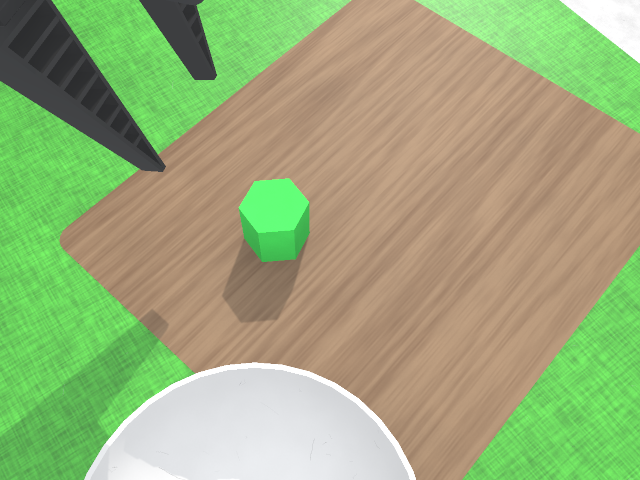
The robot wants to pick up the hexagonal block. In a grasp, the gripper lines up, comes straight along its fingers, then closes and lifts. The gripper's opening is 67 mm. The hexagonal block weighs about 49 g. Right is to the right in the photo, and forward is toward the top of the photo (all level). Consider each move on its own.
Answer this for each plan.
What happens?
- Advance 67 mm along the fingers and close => The fingers miss it, and close on air.
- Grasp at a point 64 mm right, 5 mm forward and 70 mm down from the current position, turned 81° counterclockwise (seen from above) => It slips out as the fingers close.
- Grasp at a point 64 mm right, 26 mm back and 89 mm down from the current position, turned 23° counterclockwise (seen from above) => It's held firmly, and lifts cleanly.
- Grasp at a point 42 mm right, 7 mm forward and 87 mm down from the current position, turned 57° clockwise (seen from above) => It slips out as the fingers close.
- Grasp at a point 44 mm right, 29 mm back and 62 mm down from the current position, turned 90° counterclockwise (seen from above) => It slips out as the fingers close.
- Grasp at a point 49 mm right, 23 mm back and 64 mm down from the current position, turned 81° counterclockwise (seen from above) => It's held firmly, and lifts cleanly.
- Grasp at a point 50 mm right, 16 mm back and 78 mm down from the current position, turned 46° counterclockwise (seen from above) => It's held firmly, and lifts cleanly.
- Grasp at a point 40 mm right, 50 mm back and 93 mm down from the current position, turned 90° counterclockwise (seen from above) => The fingers miss it, and close on air.
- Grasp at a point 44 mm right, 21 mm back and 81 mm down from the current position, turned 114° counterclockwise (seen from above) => It's held firmly, and lifts cleanly.
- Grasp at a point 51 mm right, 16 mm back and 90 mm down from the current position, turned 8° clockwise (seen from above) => It's held firmly, and lifts cleanly.
